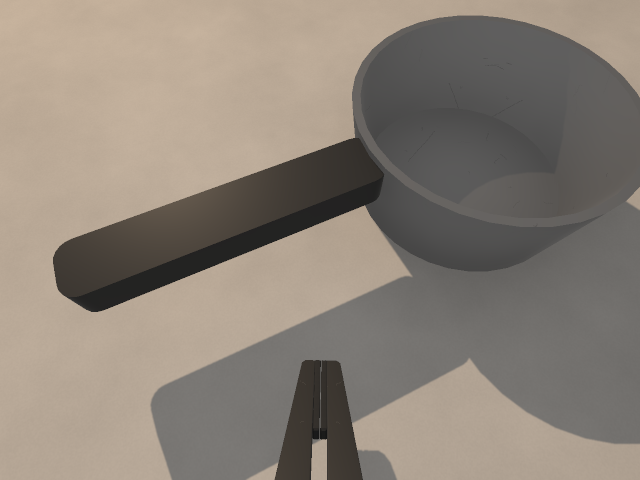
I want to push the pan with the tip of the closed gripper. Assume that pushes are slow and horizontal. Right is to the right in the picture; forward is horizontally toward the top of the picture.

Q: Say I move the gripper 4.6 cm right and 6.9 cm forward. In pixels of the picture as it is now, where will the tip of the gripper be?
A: [428, 199]

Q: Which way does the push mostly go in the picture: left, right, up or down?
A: up

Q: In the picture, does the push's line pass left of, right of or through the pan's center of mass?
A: Through it

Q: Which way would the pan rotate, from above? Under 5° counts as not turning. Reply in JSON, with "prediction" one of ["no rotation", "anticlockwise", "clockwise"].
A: {"prediction": "no rotation"}
